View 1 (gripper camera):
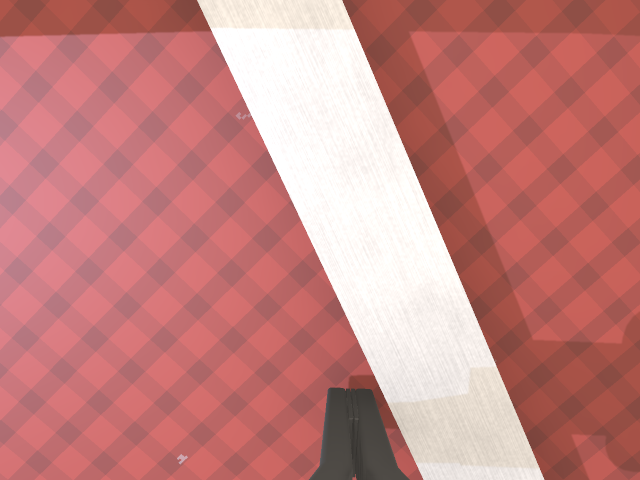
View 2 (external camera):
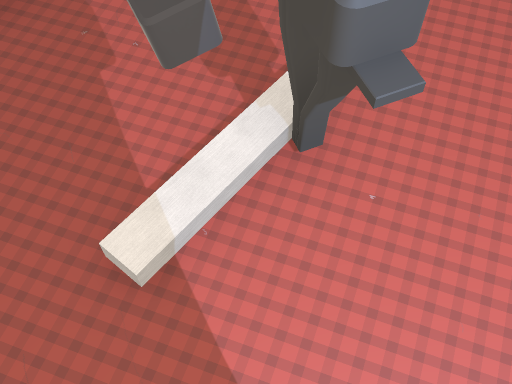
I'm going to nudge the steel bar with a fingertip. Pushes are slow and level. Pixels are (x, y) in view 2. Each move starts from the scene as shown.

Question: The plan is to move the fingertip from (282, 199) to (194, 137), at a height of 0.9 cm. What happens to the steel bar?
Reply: It slides, and turns clockwise by about 30° (seen from above).

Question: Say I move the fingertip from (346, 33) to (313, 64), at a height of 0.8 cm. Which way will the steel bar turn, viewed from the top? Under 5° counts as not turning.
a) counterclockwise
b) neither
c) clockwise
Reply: b

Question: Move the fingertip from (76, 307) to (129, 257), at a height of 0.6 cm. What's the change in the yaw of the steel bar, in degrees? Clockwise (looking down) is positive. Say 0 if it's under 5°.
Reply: 0

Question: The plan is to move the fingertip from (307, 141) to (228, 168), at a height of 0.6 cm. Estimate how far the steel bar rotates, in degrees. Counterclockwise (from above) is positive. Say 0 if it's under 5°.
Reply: 0

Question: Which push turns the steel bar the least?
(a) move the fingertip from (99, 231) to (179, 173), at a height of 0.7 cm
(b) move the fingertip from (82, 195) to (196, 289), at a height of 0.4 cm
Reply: (a)

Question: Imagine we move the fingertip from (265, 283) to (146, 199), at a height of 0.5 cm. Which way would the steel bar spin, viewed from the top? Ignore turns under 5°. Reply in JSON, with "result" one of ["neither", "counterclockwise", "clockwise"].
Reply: {"result": "clockwise"}

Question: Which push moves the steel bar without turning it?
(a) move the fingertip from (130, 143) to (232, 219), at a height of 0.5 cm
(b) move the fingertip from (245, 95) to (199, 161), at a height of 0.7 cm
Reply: (b)
